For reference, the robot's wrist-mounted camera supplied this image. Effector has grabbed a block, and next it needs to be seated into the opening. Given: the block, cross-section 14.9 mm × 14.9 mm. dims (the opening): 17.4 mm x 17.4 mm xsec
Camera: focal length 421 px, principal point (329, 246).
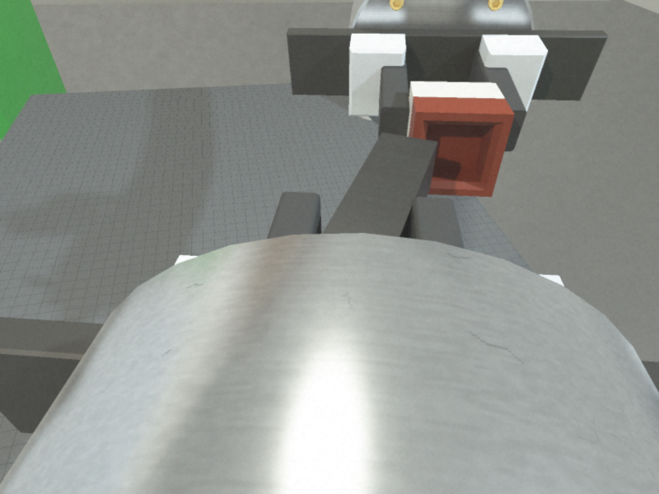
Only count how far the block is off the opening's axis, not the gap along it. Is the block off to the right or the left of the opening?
It's off to the left.

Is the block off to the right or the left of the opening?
It's off to the left.

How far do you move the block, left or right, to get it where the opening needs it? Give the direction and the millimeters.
13.1 mm right

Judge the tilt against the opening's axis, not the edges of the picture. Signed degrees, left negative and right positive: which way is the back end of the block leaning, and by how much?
-17°

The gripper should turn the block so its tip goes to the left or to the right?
So the tip goes to the left.

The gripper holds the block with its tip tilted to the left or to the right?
The tip is tilted to the right.
